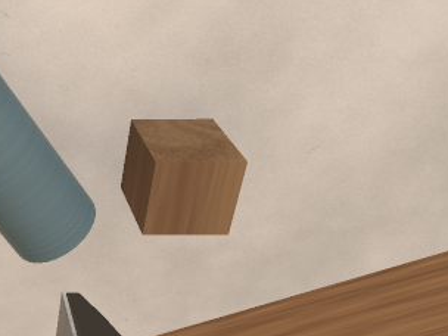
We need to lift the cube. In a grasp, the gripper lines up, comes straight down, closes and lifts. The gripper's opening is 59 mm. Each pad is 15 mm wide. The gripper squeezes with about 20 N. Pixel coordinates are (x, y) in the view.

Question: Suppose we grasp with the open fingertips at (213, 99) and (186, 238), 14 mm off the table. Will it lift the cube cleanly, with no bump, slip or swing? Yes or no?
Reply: Yes
